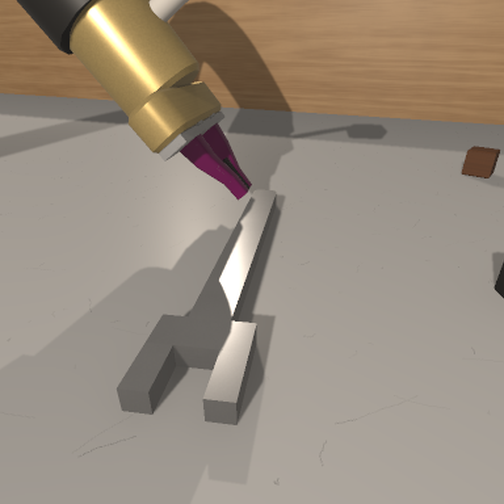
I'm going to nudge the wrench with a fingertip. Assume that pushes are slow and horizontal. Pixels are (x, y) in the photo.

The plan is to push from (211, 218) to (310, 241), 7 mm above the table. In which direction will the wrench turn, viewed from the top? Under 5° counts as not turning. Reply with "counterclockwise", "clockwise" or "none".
clockwise
